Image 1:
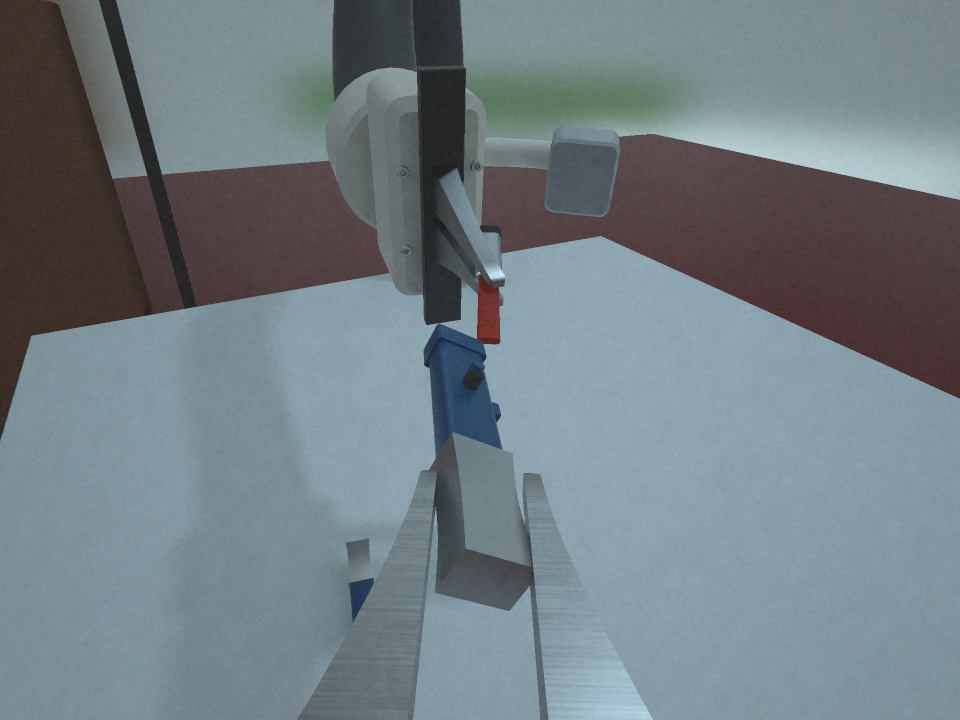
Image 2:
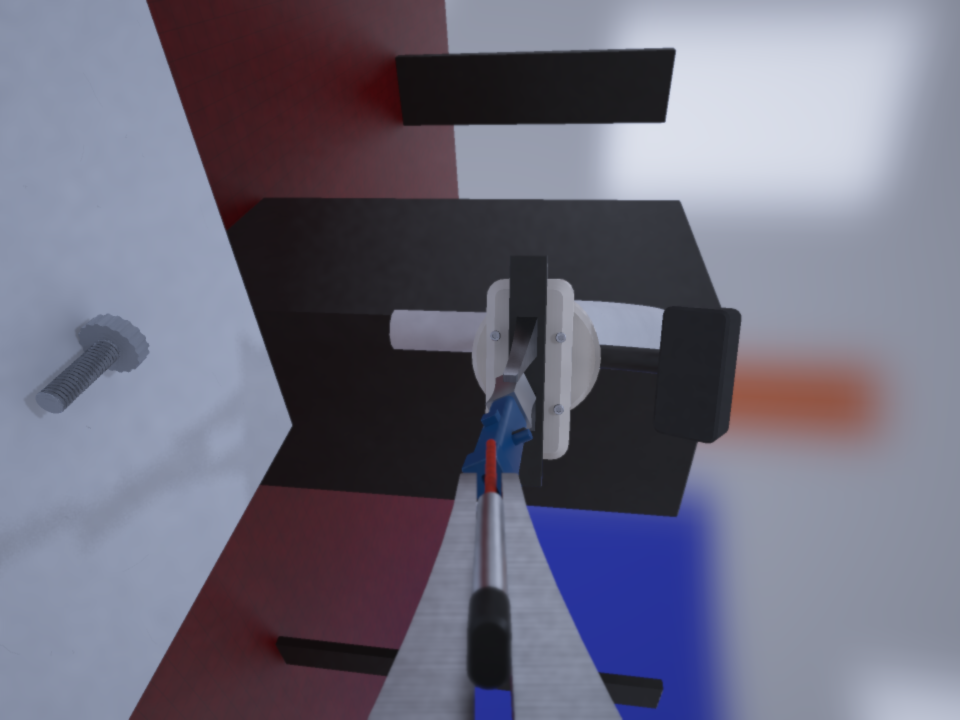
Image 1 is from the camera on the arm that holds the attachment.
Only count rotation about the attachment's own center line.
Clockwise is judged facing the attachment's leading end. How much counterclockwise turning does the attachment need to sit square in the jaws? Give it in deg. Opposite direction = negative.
-26
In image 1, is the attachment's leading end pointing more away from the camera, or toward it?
away
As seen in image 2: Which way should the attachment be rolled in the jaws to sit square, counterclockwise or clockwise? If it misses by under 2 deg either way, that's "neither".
clockwise
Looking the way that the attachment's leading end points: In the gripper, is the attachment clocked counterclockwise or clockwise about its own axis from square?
clockwise
